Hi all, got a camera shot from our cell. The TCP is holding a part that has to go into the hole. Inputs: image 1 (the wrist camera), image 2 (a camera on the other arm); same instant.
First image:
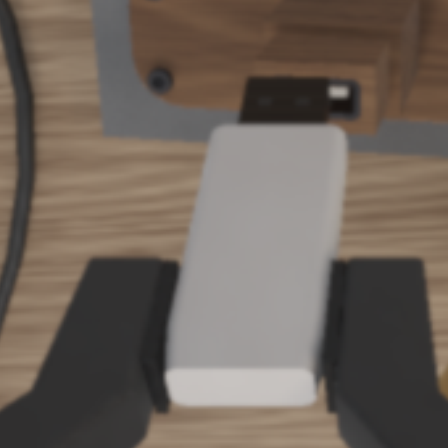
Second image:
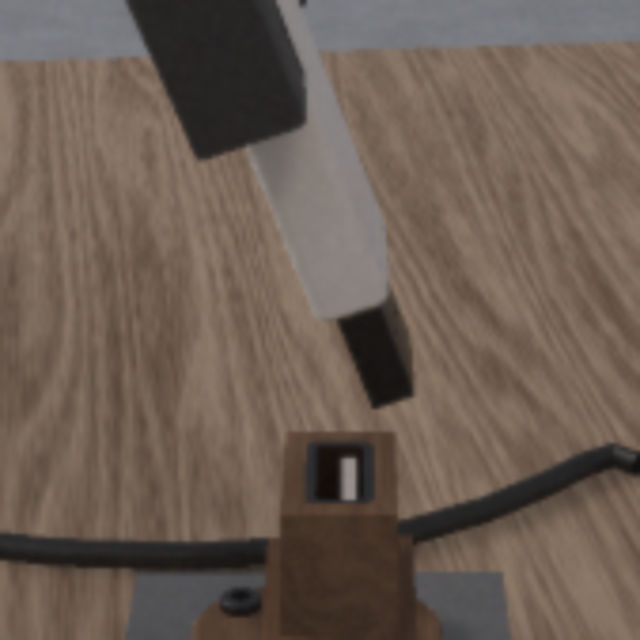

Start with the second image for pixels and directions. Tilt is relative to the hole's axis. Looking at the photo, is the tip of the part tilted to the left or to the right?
To the right.
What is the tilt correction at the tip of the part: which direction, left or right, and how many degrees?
Left, 19°
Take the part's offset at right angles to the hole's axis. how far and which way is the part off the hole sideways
5.3 mm right
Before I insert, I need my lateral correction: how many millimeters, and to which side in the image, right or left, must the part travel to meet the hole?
5.3 mm, left
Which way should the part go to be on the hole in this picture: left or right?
left
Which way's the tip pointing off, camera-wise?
Away from the camera.
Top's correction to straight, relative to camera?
7° away from the camera.
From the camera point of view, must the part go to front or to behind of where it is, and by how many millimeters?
To front, 1.6 mm
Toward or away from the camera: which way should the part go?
Toward the camera
